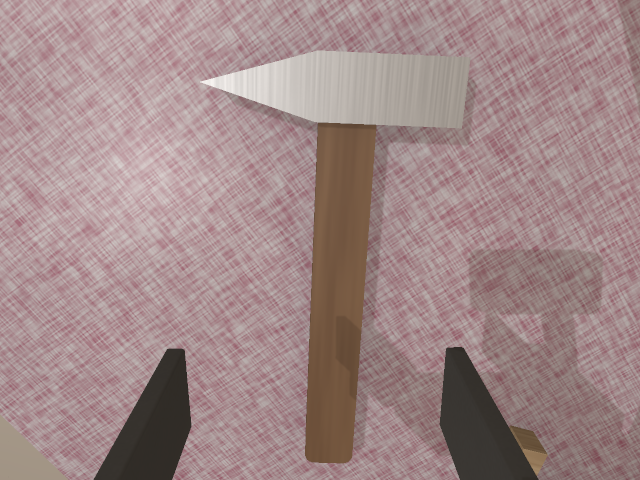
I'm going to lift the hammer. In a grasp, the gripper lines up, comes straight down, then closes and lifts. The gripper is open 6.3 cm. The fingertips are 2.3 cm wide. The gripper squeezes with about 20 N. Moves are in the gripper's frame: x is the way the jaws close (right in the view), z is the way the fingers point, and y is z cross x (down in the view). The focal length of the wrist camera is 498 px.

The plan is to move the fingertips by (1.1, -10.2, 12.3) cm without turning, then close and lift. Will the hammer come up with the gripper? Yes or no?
No

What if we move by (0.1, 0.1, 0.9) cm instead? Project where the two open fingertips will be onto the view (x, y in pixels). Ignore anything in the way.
(202, 370) and (437, 369)

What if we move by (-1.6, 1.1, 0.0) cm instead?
(130, 423) and (377, 421)

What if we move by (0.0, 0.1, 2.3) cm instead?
(208, 343) and (422, 342)

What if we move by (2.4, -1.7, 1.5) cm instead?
(287, 298) and (522, 297)

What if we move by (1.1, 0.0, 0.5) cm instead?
(235, 374) and (477, 373)

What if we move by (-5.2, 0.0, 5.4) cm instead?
(78, 298) and (257, 298)

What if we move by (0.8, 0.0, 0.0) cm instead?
(221, 386) and (473, 385)

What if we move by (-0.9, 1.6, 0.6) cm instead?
(164, 426) and (397, 424)
